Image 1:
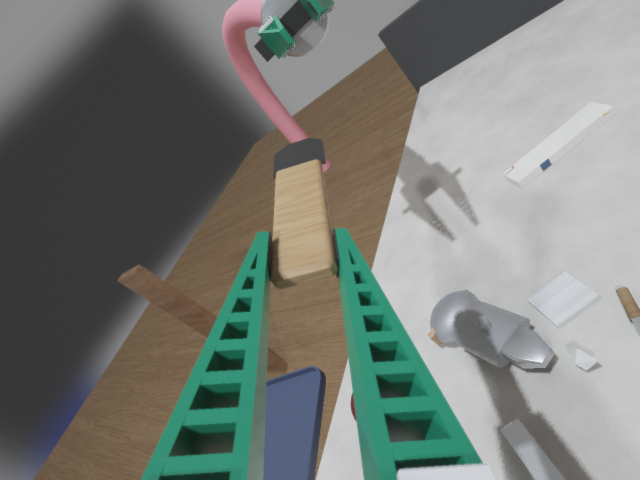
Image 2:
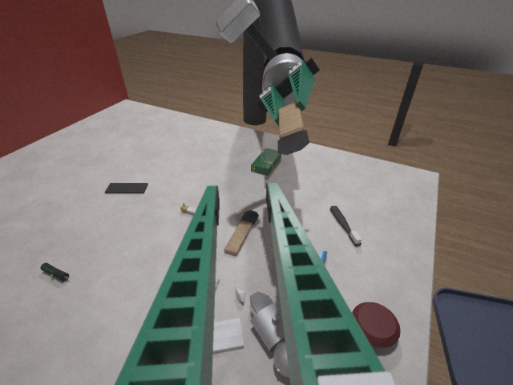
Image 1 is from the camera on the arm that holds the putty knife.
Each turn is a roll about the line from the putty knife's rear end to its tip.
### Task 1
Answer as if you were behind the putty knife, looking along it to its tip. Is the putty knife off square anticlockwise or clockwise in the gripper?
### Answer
anticlockwise
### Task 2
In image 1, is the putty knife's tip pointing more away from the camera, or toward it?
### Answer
away
